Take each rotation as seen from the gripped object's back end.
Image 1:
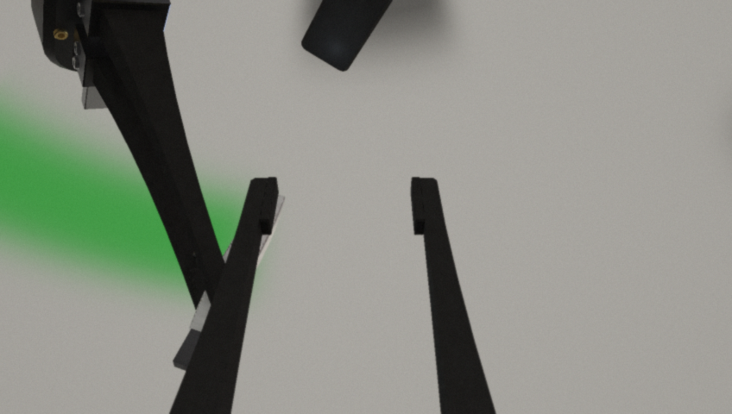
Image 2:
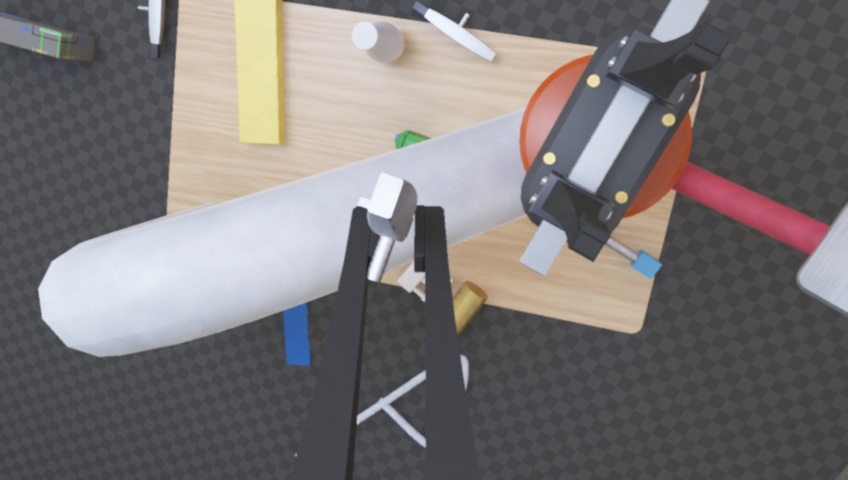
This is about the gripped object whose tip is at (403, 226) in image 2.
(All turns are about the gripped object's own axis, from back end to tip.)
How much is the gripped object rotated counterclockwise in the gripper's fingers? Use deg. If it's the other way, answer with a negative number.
-19
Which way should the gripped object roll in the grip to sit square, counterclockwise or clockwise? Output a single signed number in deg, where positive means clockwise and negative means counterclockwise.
-19
